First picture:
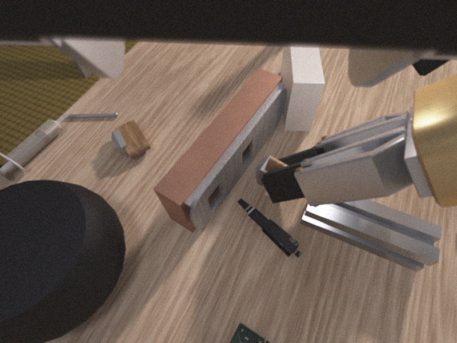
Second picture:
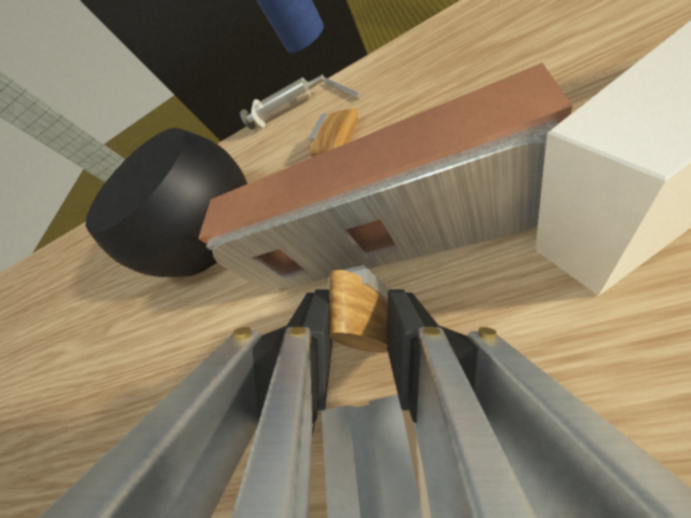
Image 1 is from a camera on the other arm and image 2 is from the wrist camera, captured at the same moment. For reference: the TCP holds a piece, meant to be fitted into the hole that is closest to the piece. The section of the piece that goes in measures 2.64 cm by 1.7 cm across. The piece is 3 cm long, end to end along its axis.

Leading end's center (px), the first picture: (259, 167)
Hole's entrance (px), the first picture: (247, 154)
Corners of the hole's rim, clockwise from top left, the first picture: (252, 139), (251, 156), (242, 169), (242, 153)
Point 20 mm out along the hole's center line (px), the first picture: (266, 164)
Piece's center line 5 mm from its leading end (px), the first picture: (263, 170)
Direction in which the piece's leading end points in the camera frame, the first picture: [-0.83, -0.49, 0.26]
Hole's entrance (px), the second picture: (372, 241)
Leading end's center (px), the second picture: (360, 274)
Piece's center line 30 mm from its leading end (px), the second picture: (363, 343)
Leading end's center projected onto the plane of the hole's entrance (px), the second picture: (359, 244)
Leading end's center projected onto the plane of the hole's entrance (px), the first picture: (243, 159)

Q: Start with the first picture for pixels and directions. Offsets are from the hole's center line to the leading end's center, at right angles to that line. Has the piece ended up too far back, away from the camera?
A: No

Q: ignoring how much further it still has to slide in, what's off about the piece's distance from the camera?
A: it's too close

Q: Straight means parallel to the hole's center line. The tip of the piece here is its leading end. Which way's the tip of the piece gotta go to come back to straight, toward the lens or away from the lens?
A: Away

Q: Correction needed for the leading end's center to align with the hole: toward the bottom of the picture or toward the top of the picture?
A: Up

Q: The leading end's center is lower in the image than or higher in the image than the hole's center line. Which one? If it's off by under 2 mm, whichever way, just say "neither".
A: Lower

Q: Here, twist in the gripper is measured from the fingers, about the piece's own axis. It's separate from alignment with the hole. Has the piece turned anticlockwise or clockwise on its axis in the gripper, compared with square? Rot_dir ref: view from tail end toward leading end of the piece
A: Anticlockwise

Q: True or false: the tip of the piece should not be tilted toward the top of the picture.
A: True
